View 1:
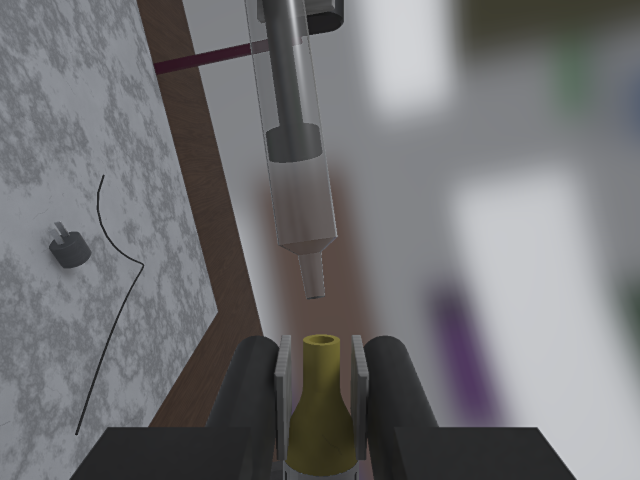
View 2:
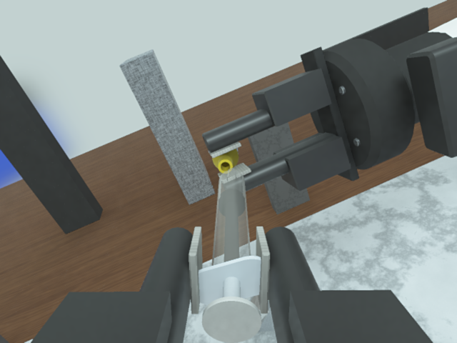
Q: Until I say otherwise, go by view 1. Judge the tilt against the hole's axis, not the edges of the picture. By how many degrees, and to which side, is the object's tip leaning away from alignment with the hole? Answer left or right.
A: 8 degrees, right
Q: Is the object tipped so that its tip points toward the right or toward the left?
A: Its tip points toward the right.
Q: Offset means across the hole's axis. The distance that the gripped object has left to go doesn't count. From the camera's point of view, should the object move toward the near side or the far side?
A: Toward the far side.
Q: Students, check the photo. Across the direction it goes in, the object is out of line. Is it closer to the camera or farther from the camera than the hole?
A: Closer
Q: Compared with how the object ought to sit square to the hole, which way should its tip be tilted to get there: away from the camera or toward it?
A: Away from the camera
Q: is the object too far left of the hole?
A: yes
